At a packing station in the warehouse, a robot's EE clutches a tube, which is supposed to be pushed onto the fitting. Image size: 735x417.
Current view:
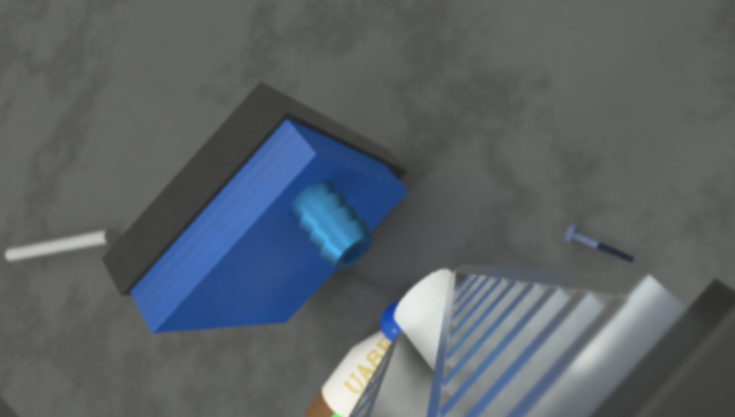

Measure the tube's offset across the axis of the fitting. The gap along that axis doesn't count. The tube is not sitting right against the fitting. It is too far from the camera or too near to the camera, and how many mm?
Too near to the camera, by 2.9 mm.
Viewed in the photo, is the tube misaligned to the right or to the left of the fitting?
Right
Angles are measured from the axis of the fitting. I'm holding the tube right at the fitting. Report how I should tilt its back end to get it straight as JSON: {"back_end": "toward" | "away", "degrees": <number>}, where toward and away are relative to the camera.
{"back_end": "away", "degrees": 4}
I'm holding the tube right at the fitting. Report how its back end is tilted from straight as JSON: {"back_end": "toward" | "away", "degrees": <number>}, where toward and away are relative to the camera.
{"back_end": "toward", "degrees": 4}
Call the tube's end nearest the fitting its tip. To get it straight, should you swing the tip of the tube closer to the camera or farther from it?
closer
